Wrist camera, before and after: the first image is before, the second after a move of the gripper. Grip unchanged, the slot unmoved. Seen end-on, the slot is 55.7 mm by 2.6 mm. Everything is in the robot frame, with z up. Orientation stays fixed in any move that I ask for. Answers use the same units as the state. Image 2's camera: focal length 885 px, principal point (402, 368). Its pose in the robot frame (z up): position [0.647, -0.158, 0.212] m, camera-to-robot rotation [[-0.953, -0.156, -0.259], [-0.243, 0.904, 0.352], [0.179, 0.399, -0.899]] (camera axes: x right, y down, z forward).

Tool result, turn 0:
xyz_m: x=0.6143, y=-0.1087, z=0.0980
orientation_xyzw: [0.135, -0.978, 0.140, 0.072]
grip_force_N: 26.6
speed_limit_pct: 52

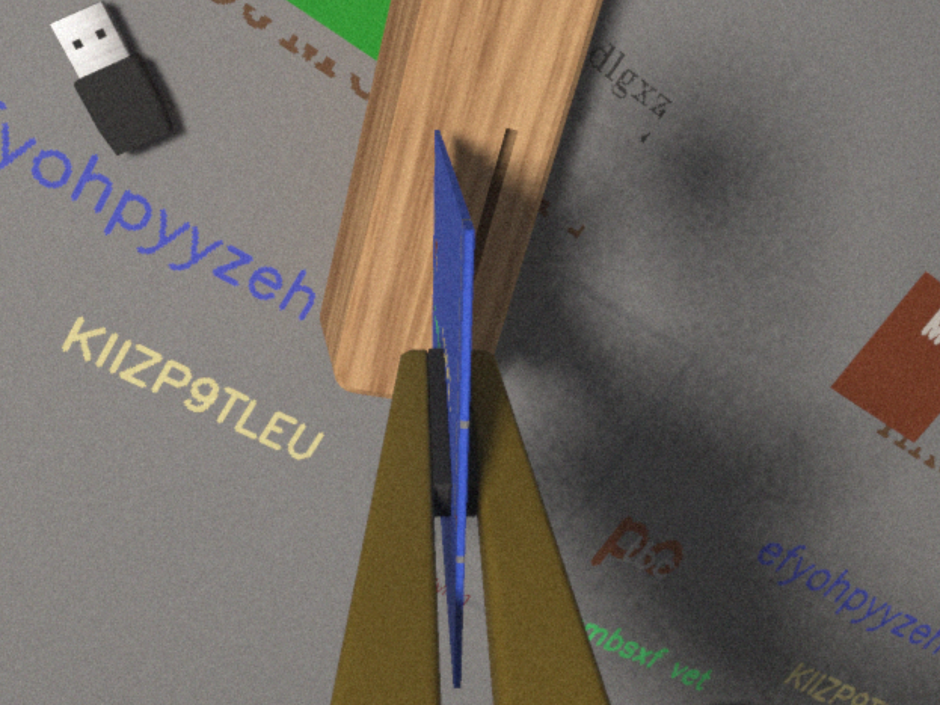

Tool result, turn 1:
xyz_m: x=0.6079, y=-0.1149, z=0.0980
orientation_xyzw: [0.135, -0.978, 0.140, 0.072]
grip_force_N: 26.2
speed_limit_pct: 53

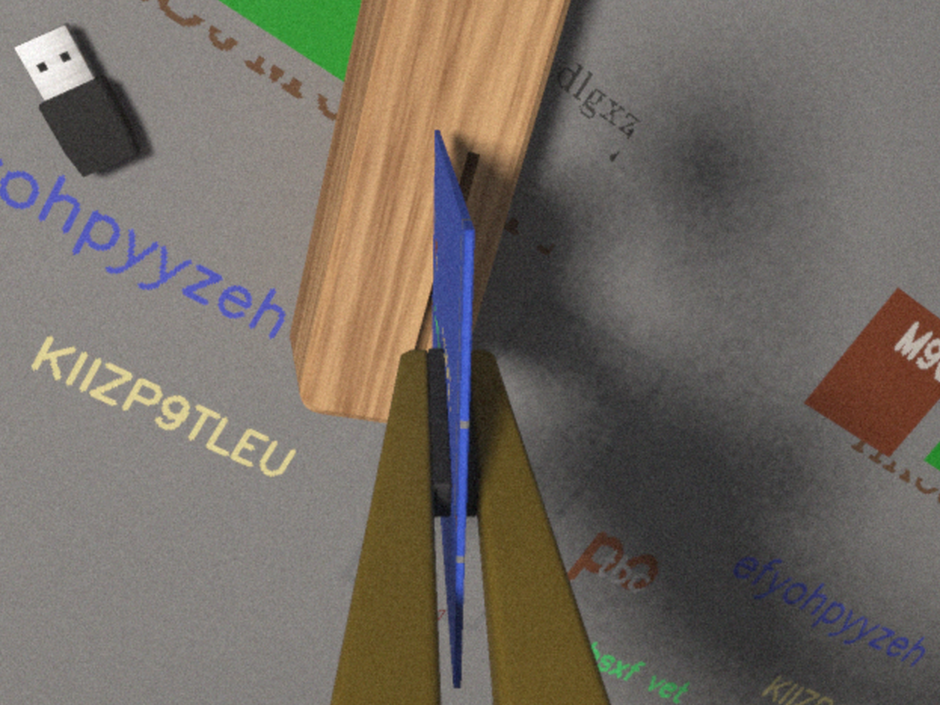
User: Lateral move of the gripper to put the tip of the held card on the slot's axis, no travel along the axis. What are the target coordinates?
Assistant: x=0.6024, y=-0.1092, z=0.0980
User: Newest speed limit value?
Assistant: 53%
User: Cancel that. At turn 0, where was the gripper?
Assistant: x=0.6143, y=-0.1087, z=0.0980
